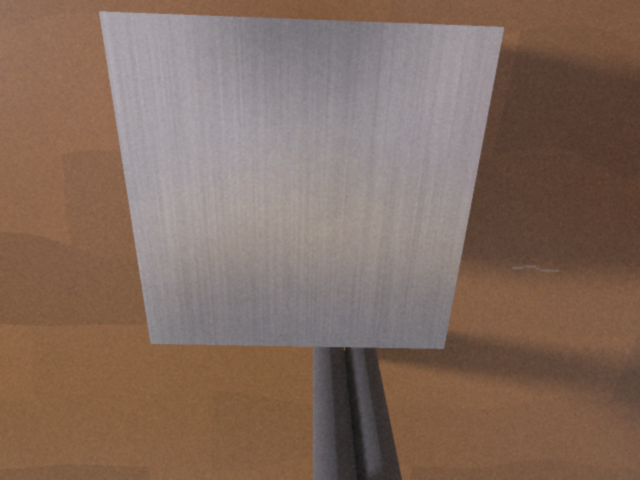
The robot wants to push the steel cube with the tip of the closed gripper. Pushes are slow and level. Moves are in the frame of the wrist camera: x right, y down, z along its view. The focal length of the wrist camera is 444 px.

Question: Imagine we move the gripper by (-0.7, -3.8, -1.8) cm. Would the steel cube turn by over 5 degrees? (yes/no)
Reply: no

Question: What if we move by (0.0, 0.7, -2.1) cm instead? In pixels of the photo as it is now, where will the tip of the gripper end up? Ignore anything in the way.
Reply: (349, 411)

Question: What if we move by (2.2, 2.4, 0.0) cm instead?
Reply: (431, 448)

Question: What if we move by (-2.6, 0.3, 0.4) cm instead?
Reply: (244, 361)
